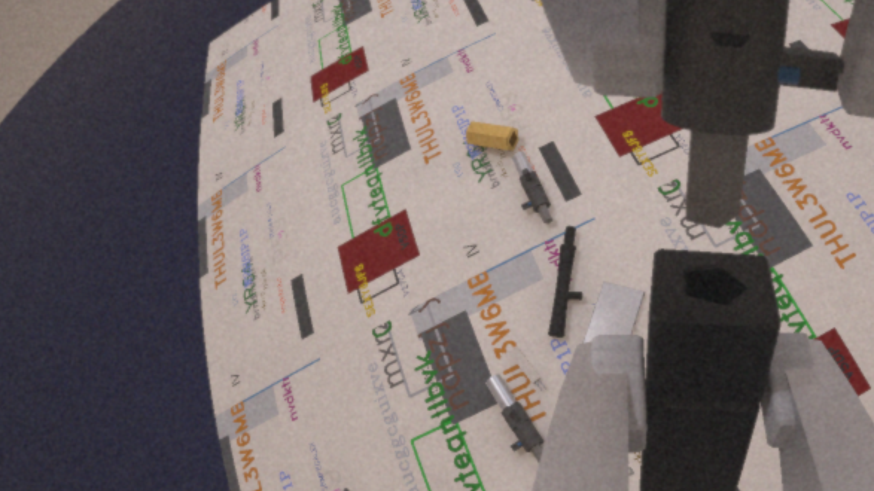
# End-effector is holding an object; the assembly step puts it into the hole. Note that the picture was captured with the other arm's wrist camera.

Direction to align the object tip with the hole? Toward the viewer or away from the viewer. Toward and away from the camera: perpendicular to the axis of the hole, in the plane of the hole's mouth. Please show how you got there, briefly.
Leading end at (709, 214), hole at (714, 283)
Gap along the axis ≈ 7.2 mm
Pushed straight in, it lands at (703, 264)
Its miss has a component of 17.3 px away from the viewer
Scale that way ≈ 4.58 px/mm
Offset = 17.3 / 4.58 = 3.8 mm
Final answer: toward
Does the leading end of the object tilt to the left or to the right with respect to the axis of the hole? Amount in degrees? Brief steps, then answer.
Leading end at (709, 214)
20 mm back along its center line: (724, 49)
If it were straight, that would be at (724, 49)
The difference has a component of 0.0 px to the left
At about 9.59 px/mm, that's 0.0 / 9.59 = 0.0 mm
Its rear end leans asin(0.0 / 20) = 0° that way
Final answer: 0°
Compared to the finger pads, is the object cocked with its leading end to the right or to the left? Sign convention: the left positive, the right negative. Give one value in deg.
0
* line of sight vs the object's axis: 61°
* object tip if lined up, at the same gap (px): (720, 231)
